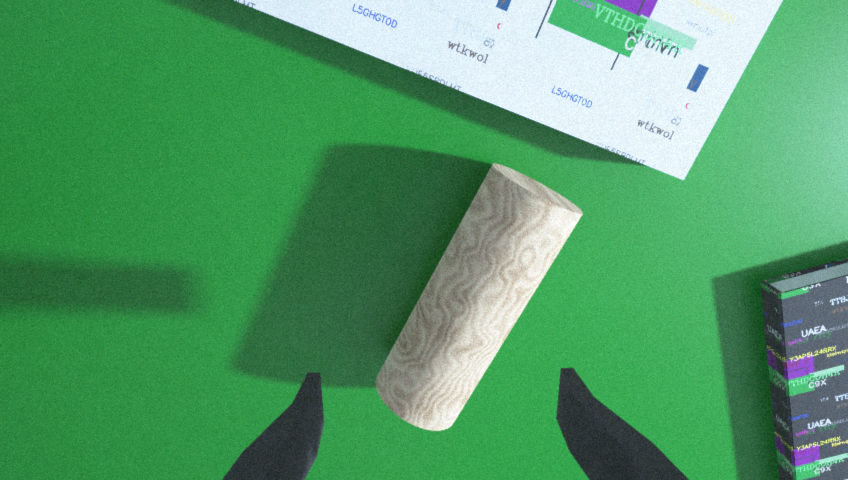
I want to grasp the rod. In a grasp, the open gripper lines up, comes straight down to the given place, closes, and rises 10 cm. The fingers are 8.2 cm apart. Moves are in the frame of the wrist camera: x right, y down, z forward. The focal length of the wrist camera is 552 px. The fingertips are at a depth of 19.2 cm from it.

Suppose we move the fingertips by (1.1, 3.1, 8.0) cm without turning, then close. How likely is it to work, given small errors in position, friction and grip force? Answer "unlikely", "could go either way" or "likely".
unlikely

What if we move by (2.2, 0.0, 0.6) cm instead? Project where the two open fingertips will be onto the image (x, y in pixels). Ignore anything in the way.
(387, 393) and (615, 388)

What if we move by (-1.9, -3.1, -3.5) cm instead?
(231, 323) and (521, 318)

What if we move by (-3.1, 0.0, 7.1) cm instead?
(284, 355) and (456, 352)
